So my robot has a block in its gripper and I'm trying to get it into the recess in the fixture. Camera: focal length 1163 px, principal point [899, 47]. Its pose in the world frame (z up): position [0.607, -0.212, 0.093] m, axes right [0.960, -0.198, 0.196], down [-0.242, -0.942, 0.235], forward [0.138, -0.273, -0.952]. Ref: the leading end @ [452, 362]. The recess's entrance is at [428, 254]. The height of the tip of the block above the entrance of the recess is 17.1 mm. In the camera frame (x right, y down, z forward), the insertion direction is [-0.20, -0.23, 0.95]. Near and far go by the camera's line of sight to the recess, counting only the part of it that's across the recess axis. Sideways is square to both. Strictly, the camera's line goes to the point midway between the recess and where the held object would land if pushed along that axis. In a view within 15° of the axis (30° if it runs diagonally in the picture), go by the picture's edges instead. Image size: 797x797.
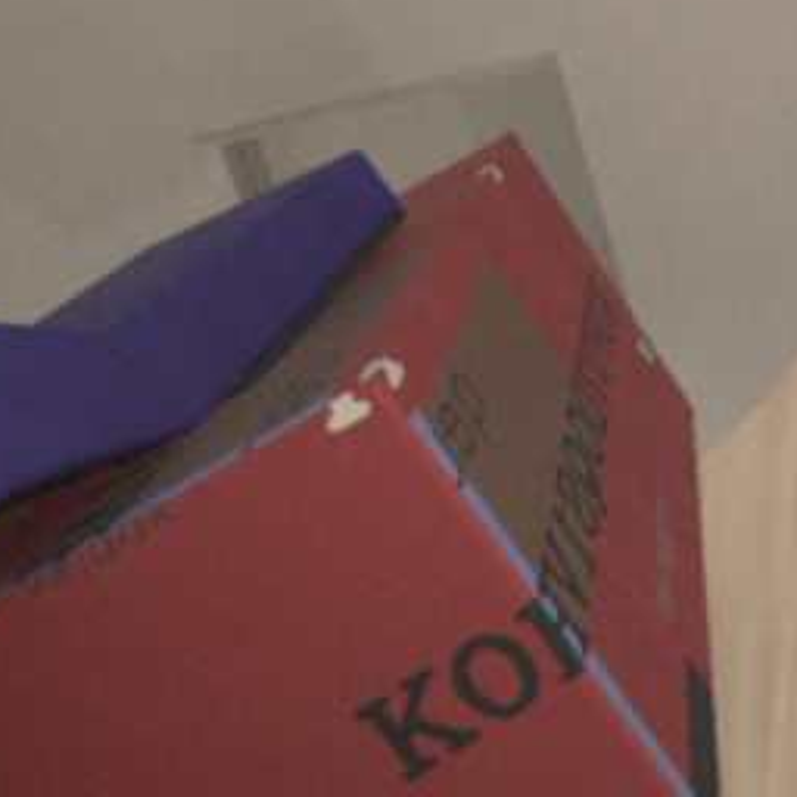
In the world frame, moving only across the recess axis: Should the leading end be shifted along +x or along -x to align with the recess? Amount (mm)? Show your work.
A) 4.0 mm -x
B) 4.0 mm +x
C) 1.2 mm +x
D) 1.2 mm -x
Move right ≈ -5.6 mm, along [0.81, -0.59, 0.00]
Move to the far side ≈ -0.9 mm, along [-0.59, -0.81, 0.00]
x: -5.6 × 0.81 + -0.9 × -0.59 = -4.0 mm
Answer: A
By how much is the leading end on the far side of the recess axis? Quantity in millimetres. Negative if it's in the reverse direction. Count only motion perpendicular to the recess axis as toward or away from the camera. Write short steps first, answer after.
Leading end at [452, 362], recess at [428, 254]
Gap along the axis ≈ 17.1 mm
Pushed straight in, it lands at [480, 279]
Its miss has a component of 8.2 px to the far side
Scale that way ≈ 9.31 px/mm
Offset = 8.2 / 9.31 = 0.9 mm
Answer: 0.9
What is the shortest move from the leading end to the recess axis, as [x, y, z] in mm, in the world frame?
[-4.0, 4.0, 0.0]
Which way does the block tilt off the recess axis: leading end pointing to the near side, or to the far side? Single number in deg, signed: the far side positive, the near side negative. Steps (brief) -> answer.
If it were straight, the block would be seen about 29° from end-on
It's seen about 24° from end-on
Its tail end leans 29 - 24 = 5° to the near side, so its leading end points to the far side
Answer: 5
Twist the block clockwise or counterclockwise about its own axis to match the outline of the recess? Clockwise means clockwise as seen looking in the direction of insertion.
clockwise
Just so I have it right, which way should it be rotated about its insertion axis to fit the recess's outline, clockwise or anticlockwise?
Clockwise
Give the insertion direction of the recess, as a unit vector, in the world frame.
[0.00, 0.00, -1.00]
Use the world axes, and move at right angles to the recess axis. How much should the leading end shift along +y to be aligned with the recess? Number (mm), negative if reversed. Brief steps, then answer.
Move right ≈ -5.6 mm, along [0.81, -0.59, 0.00]
Move to the far side ≈ -0.9 mm, along [-0.59, -0.81, 0.00]
y: -5.6 × -0.59 + -0.9 × -0.81 = 4.0 mm
Answer: 4.0
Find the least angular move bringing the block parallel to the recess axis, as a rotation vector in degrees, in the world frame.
[5, -2, 0]
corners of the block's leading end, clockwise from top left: [193, 315], [511, 135], [687, 404], [395, 581]
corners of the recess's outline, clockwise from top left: [211, 151], [540, 71], [623, 347], [320, 431]
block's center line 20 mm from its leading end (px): [405, 476]
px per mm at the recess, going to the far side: 9.4
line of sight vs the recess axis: 25°
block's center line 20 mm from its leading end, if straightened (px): [405, 498]
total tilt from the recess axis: 5°
